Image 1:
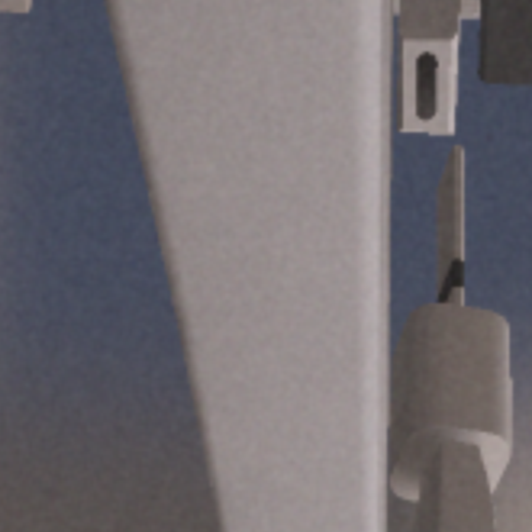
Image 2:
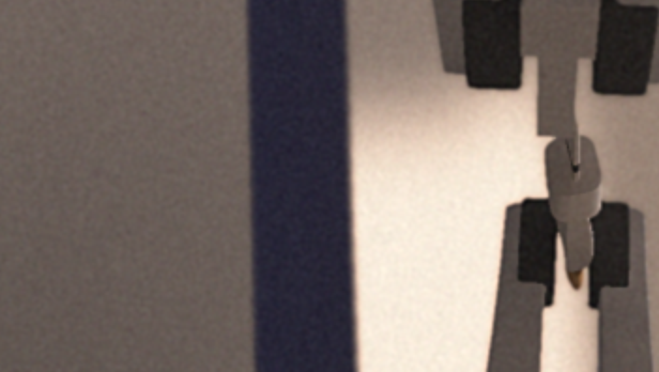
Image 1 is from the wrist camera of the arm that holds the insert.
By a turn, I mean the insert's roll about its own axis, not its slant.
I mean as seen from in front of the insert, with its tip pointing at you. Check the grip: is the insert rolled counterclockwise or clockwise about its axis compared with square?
Counterclockwise

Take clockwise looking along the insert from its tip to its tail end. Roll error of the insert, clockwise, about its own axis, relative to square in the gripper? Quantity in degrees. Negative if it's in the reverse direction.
-13.7
